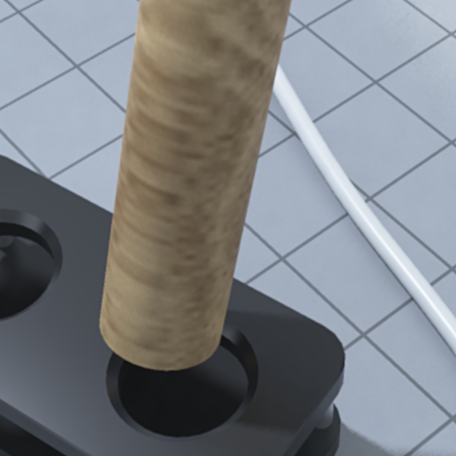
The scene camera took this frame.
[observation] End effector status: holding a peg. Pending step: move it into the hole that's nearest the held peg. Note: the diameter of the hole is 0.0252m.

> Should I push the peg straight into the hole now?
No. Swing the peg's back end 14° left and 13° toward the camera, pivoting on its lower end. Move the peg 3 mm right and 7 mm toward the camera. Then push it straight in.

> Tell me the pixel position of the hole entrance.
(182, 374)

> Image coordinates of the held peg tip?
(160, 327)

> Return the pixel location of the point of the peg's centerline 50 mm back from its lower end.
(198, 102)

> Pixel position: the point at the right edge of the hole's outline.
(247, 363)

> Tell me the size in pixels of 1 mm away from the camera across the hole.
4.5

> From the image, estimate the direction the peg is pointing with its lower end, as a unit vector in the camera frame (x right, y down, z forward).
[-0.19, 0.76, 0.62]

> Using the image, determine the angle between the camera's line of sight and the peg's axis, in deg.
48°

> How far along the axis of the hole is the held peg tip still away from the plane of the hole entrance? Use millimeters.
7 mm

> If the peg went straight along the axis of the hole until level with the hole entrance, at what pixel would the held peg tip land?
(163, 346)

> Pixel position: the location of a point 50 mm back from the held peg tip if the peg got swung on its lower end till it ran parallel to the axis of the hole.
(132, 150)
